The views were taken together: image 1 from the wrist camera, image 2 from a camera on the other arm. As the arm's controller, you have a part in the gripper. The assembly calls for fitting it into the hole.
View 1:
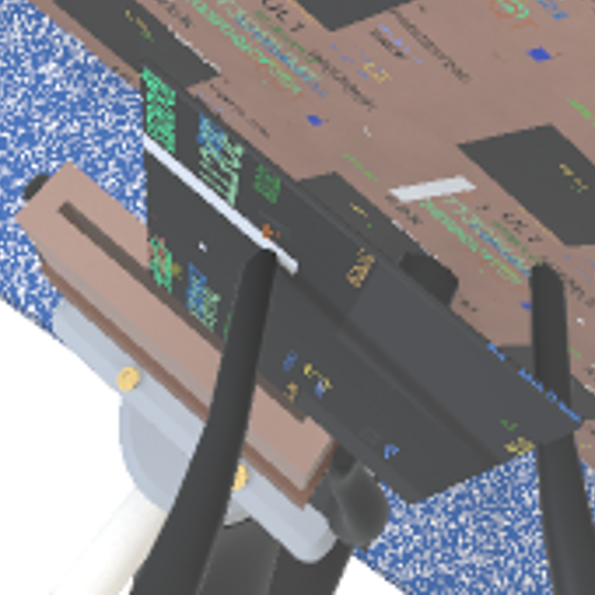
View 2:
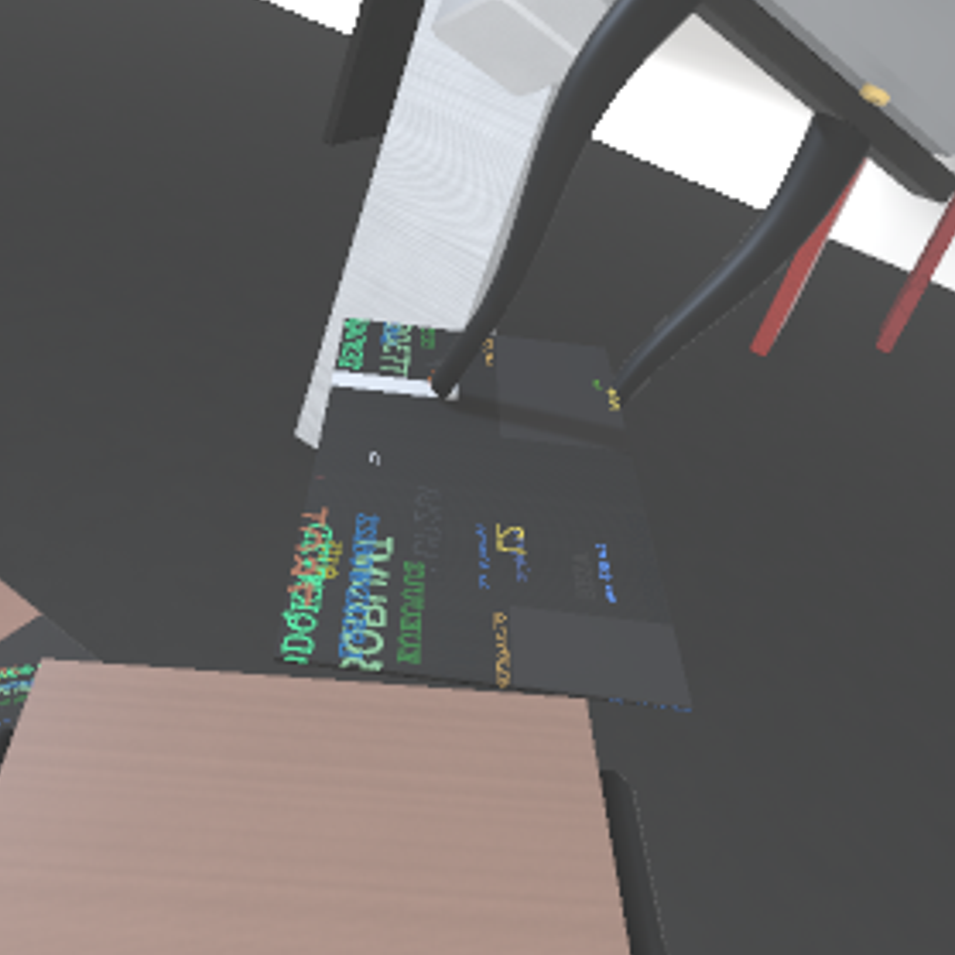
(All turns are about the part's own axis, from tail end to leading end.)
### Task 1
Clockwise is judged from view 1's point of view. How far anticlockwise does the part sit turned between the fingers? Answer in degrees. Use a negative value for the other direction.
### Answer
-32
